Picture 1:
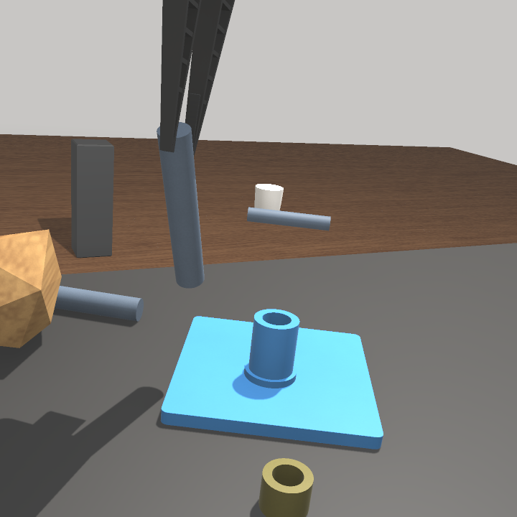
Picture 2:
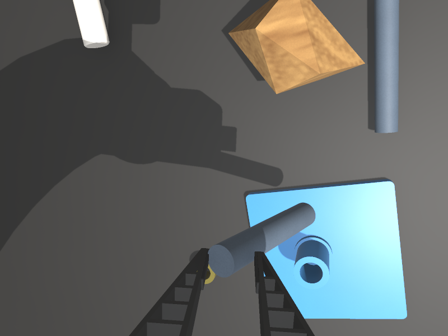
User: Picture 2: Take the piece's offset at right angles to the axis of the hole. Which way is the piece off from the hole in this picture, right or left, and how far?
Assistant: Left, 8.7 mm
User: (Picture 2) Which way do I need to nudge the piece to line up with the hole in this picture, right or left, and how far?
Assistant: Right, 8.7 mm
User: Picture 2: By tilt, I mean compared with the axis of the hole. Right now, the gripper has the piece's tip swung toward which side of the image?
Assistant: Right
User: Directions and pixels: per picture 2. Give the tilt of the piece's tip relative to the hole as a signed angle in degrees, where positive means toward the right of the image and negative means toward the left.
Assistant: +21°
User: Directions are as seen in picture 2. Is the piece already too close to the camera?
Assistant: Yes
